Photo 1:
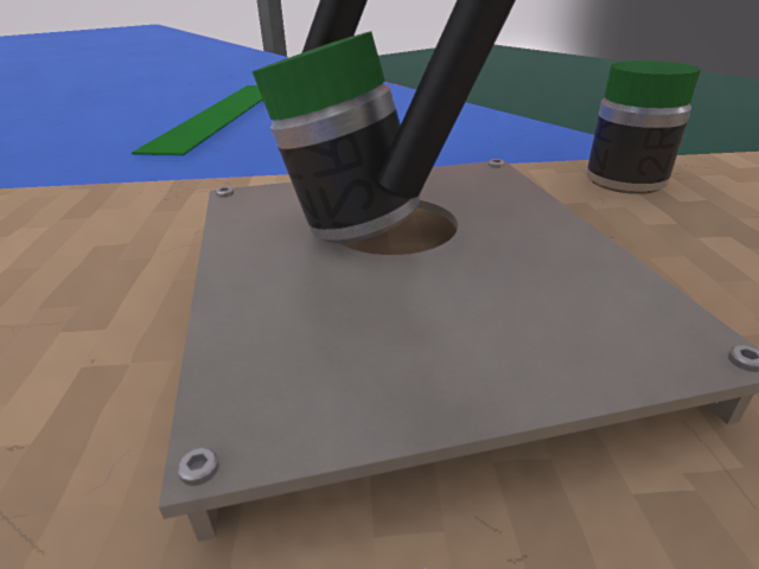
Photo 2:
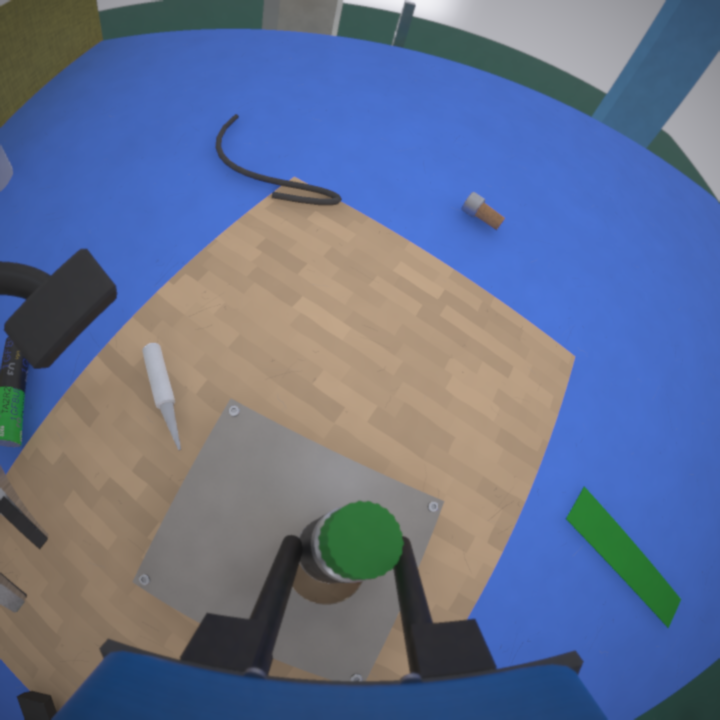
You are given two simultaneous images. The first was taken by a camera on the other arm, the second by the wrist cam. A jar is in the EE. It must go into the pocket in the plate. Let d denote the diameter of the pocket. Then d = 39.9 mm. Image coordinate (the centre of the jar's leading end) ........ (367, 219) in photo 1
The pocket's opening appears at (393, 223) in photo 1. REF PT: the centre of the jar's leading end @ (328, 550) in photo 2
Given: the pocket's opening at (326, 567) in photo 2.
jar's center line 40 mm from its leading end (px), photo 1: (321, 79)
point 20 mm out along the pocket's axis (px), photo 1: (392, 160)
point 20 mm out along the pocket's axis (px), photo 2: (330, 573)
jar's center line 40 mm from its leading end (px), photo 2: (359, 541)
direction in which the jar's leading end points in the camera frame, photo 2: [-0.39, 0.53, 0.75]
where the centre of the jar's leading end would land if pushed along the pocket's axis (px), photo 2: (327, 550)
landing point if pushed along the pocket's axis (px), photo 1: (367, 231)

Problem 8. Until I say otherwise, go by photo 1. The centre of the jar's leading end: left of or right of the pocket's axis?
left

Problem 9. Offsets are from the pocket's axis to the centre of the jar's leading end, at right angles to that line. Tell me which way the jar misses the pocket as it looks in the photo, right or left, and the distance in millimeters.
Left, 7.8 millimeters

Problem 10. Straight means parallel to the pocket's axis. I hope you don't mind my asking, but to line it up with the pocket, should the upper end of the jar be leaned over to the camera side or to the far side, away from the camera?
Camera side

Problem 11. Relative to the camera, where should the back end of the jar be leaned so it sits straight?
Toward the camera

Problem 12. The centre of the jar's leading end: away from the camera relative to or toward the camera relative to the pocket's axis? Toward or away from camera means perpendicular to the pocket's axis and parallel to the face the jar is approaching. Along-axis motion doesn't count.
toward
